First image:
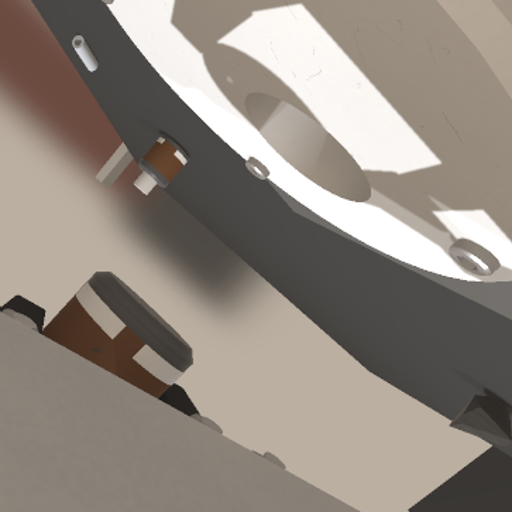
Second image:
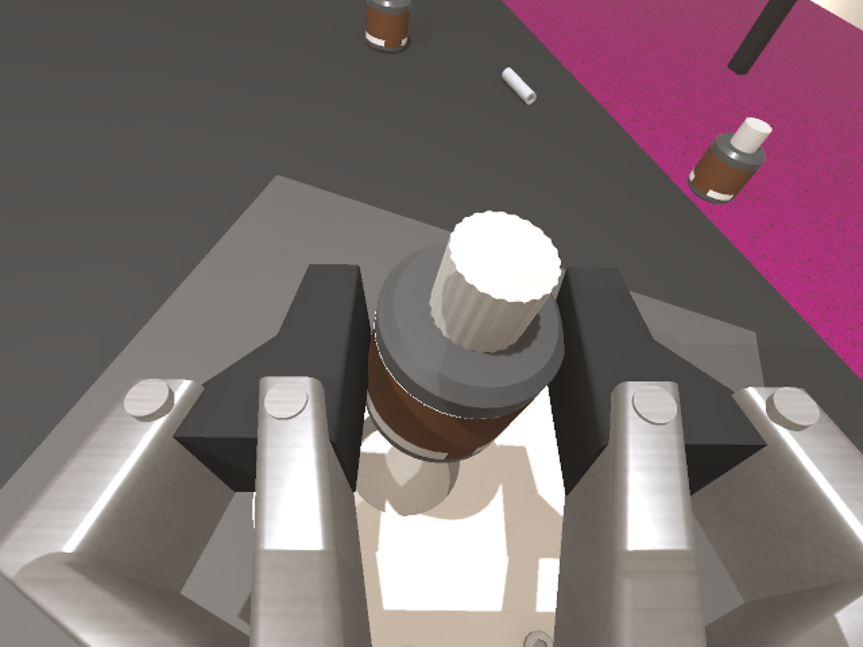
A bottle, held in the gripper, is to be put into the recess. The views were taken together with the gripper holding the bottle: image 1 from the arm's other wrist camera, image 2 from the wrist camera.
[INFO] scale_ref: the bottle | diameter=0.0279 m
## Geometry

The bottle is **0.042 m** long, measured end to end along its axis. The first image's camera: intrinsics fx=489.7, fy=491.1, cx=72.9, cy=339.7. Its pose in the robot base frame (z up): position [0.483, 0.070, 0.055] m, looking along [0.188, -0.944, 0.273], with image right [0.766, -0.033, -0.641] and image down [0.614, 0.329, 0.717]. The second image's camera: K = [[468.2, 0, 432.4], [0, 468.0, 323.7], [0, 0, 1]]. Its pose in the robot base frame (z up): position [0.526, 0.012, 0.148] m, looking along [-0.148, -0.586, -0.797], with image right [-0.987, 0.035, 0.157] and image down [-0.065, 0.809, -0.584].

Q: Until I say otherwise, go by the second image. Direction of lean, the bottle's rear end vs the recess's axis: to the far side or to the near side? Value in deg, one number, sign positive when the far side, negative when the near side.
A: -3
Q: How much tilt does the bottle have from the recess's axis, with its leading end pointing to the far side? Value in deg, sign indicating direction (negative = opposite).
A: 3
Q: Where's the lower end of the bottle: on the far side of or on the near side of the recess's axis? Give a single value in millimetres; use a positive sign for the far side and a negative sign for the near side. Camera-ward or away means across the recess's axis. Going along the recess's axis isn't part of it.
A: -2.4
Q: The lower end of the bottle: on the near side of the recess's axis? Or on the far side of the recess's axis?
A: near side
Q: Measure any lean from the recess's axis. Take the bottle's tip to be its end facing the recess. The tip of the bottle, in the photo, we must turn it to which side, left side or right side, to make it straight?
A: right
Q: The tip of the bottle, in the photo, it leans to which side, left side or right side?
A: left
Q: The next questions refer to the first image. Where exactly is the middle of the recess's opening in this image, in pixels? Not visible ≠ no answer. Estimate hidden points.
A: (304, 149)
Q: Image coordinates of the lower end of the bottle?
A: (150, 310)
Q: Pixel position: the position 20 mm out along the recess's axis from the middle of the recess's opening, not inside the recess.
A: (229, 230)
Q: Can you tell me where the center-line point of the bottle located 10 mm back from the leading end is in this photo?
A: (118, 344)
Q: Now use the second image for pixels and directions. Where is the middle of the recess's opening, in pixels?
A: (404, 456)
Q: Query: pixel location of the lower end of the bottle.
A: (435, 393)
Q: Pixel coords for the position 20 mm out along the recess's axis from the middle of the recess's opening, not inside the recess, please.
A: (413, 426)
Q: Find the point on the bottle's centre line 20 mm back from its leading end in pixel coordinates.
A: (460, 343)
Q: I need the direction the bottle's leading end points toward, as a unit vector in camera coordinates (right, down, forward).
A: [-0.20, 0.52, 0.83]
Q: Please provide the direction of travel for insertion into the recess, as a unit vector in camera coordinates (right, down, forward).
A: [-0.16, 0.58, 0.80]
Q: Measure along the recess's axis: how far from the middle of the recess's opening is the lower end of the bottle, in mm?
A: 42.4 mm
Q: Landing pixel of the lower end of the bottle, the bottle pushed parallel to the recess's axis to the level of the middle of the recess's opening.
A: (409, 467)
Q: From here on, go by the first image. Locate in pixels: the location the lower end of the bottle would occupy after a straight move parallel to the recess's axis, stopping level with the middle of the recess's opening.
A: (305, 143)
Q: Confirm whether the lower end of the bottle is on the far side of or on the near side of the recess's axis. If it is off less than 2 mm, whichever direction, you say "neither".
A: near side
